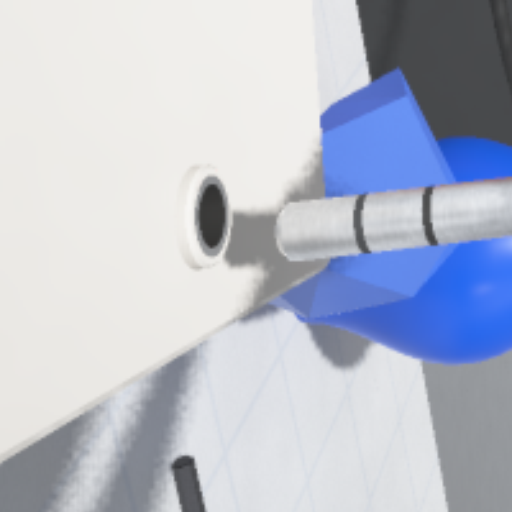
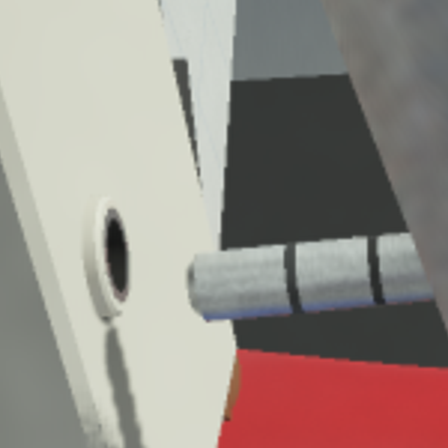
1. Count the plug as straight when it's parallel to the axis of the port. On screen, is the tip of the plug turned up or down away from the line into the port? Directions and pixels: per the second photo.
down

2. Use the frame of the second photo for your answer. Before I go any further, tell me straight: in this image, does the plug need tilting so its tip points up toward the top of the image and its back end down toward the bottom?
Yes

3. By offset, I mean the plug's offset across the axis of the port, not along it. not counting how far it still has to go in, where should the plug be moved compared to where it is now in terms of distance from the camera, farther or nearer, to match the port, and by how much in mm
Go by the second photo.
farther, 1 mm

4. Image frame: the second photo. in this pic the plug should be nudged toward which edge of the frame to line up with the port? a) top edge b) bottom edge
a

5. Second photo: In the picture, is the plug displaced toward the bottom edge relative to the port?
Yes
